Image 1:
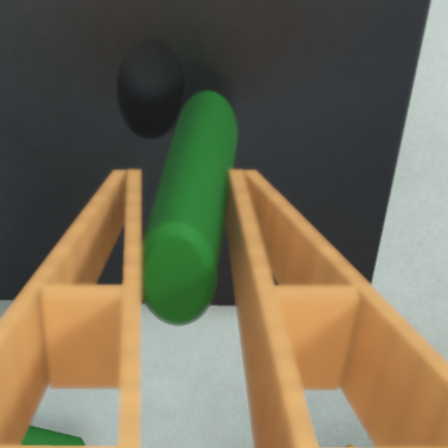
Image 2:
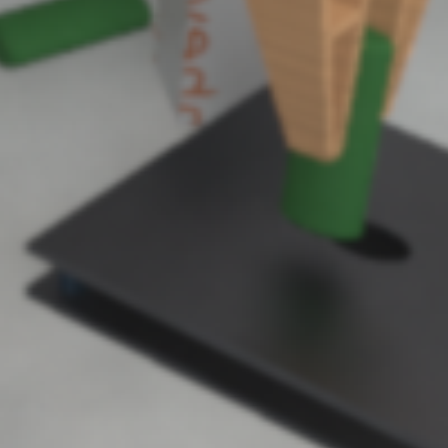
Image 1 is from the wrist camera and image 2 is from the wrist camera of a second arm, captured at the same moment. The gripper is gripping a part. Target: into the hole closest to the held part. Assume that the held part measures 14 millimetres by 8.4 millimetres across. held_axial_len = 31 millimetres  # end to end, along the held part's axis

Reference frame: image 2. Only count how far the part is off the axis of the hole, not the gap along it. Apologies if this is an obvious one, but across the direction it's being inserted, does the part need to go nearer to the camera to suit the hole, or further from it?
further
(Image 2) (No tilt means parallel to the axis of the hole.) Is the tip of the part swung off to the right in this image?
No.
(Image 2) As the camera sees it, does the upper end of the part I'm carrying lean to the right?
Yes
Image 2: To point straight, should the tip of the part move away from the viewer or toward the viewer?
away
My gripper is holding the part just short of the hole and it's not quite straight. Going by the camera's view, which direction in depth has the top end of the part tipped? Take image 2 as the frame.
Away from the camera
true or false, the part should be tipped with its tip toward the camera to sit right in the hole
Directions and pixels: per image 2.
false
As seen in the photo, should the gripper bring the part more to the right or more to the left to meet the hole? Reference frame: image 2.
It should bring it more to the right.
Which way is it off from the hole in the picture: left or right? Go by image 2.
Left
